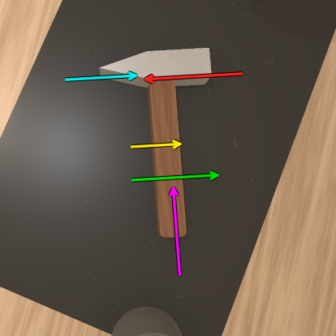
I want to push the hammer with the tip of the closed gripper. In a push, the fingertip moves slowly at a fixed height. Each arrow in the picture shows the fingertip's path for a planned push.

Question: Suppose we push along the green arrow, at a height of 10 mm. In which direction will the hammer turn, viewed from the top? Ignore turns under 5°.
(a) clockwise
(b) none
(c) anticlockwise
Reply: c
